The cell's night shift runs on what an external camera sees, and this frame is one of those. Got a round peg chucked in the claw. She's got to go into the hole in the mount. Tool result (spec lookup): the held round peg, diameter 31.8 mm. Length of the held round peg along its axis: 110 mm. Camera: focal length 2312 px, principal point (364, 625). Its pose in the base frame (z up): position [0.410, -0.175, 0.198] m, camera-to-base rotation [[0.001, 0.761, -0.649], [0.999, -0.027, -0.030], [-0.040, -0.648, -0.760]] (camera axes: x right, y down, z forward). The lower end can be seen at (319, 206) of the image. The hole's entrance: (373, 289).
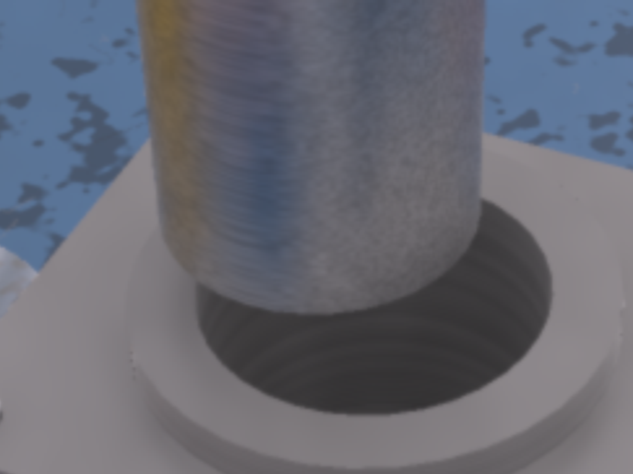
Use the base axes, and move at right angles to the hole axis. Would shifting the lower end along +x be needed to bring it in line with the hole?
Yes

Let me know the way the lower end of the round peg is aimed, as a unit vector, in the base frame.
[0.01, -0.02, -1.00]

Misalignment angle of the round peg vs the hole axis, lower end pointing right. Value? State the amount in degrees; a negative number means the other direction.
-1

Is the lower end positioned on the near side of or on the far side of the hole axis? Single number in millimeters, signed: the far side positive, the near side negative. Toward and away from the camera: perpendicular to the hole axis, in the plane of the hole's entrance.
5.0

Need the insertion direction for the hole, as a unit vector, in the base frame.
[0.00, 0.00, -1.00]

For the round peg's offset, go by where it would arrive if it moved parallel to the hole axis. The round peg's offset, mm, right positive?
-4.8 mm

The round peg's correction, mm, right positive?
4.8 mm

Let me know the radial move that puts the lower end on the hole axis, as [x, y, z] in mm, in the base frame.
[4.8, 5.0, 0.0]
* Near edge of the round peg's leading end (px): (324, 313)
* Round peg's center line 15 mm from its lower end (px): (314, 79)
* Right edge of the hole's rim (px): (551, 279)
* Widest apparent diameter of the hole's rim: 357 px
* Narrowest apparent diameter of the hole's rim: 237 px
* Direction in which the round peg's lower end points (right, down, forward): [0.02, 0.65, 0.76]
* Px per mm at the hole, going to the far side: 6.7
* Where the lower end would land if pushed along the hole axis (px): (323, 259)
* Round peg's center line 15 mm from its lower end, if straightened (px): (310, 80)
